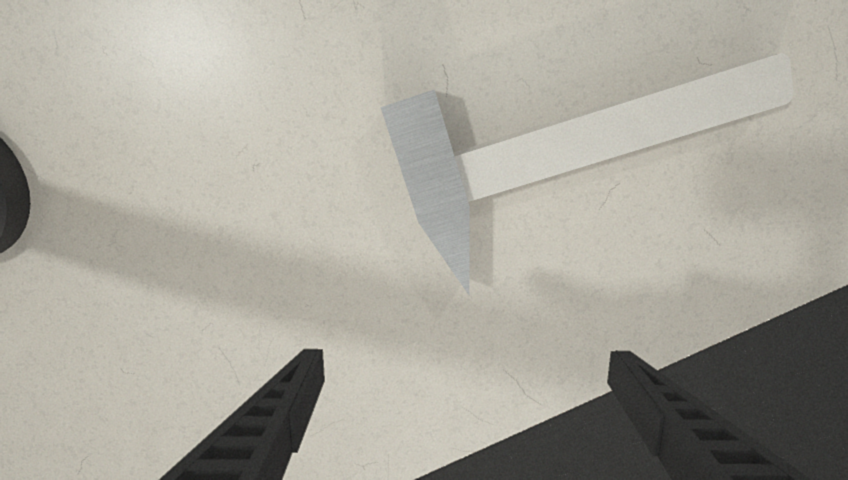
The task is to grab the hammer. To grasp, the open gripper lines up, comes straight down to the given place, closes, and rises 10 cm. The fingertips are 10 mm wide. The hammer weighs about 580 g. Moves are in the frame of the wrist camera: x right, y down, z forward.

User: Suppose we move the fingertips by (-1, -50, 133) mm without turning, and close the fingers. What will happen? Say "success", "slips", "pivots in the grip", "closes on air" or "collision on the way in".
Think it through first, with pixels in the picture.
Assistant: Open fingertips: (370, 212) and (514, 213)
Their height above the table: 16 mm
Way in: clear.
The fingers overlap it by 12 mm from their tips.
Width at the pads: 29 mm
Once gripped, the pads press on it about 10° from head-on.
Weight: about 580 g
Center of mass: (450, 174), 21 mm horizontally from the middle of where it's gripped
The pads can hold that.
Answer: success

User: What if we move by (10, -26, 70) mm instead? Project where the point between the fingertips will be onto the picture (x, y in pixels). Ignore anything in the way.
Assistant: (474, 262)

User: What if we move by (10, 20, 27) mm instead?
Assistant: (487, 403)
